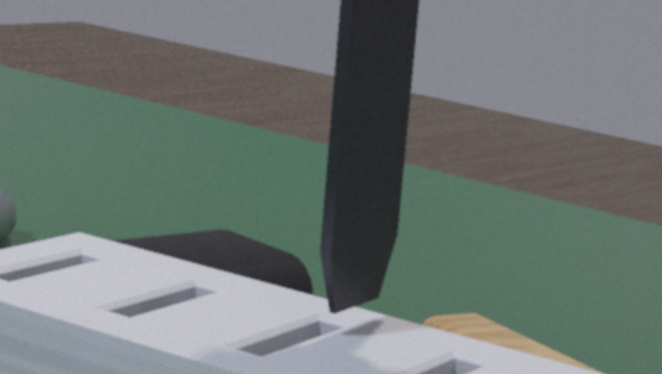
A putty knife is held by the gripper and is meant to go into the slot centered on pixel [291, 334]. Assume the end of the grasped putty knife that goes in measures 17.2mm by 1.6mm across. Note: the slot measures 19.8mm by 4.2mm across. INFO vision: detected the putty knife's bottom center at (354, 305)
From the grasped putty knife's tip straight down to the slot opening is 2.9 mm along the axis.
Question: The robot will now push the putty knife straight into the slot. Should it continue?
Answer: Not yet. Shift the putty knife 7 mm to the left and 6 mm toward the viewer. Then guide it straight in.
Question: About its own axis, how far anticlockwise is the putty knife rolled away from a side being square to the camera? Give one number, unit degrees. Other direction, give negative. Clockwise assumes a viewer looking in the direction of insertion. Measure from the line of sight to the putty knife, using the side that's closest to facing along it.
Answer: -28
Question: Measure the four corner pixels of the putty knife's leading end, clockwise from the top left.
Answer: (329, 312), (373, 297), (378, 298), (334, 314)
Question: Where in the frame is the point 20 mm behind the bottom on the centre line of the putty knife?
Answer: (368, 147)
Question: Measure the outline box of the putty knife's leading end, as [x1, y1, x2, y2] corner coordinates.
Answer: [329, 297, 378, 314]
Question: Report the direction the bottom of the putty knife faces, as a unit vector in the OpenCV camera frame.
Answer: [-0.07, 0.96, 0.26]
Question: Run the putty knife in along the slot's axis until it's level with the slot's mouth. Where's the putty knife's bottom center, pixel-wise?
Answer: (351, 327)
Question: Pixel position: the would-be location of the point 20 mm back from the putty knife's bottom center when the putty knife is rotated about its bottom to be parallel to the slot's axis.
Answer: (372, 148)
